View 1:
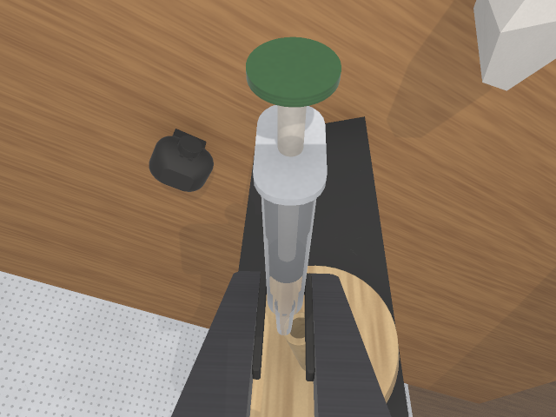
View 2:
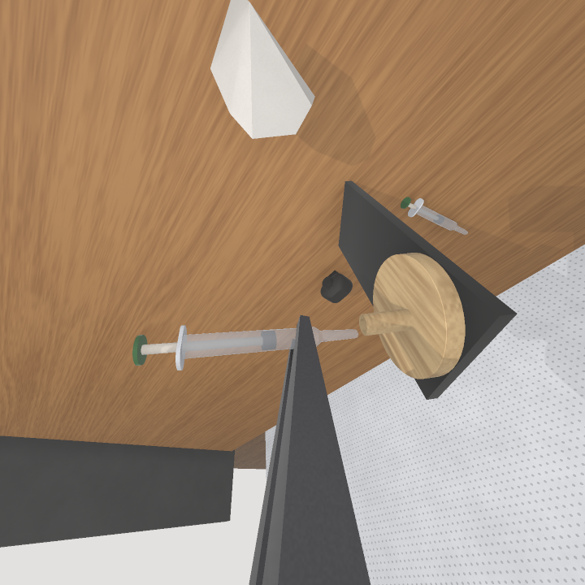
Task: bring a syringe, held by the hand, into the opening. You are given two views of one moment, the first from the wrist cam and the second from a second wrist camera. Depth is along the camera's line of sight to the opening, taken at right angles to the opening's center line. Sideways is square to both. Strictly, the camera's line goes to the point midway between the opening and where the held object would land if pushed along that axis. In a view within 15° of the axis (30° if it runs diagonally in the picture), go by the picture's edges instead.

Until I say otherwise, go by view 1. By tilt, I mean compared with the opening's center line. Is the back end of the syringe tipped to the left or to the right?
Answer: right

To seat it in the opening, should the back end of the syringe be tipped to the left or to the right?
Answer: left

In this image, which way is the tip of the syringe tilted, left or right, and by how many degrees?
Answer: Left, 10 degrees

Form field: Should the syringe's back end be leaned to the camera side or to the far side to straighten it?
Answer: The back end should be leaned 13° to the far side.

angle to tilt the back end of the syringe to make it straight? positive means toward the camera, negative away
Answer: -13°

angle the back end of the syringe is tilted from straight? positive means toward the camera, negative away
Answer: +13°

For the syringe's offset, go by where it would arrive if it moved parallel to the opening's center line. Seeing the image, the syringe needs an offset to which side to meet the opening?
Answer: The right

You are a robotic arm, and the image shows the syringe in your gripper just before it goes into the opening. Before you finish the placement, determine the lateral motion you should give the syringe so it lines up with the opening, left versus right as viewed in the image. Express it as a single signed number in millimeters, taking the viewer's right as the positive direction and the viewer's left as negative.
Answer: +4.8 mm

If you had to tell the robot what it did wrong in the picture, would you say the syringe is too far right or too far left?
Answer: I'd say it's too far left.
